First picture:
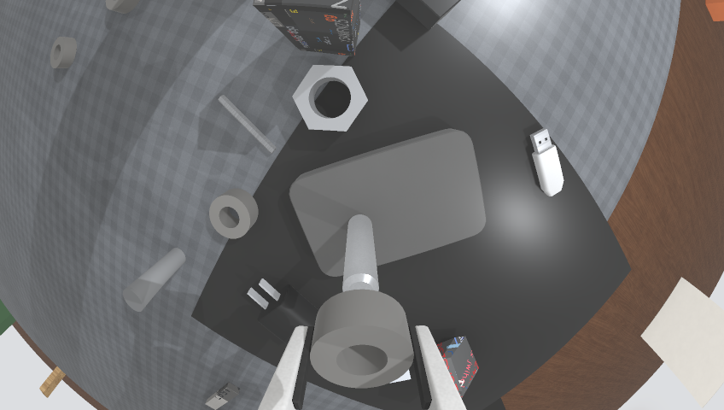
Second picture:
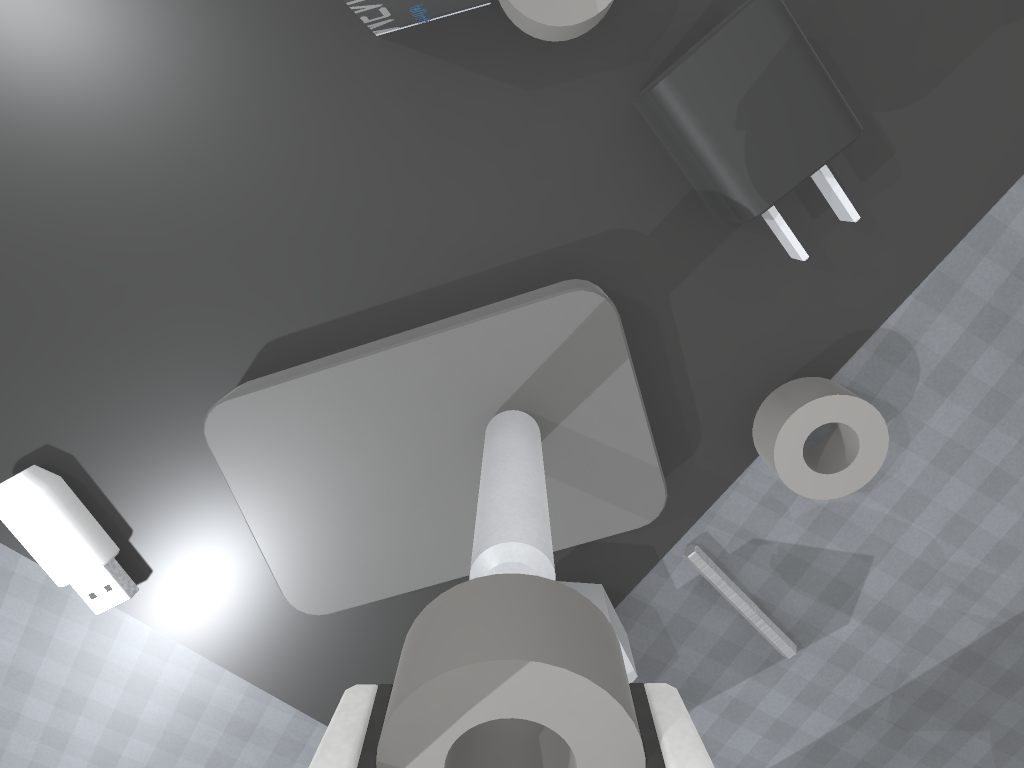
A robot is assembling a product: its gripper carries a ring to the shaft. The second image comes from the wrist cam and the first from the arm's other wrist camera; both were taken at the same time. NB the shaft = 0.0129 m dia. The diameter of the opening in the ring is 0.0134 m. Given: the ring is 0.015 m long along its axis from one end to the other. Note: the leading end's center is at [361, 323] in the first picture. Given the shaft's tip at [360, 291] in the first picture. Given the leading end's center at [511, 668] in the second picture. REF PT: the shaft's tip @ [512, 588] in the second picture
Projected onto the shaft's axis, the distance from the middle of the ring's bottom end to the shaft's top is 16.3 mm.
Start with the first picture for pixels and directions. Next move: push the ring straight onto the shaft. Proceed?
Yes. It's lined up and straight, so slide it straight on.
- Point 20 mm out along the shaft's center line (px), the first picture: [361, 332]
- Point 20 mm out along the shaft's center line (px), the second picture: [512, 691]
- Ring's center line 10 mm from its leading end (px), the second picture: [511, 735]
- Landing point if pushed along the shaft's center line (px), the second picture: [512, 587]
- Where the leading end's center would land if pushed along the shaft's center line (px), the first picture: [360, 292]
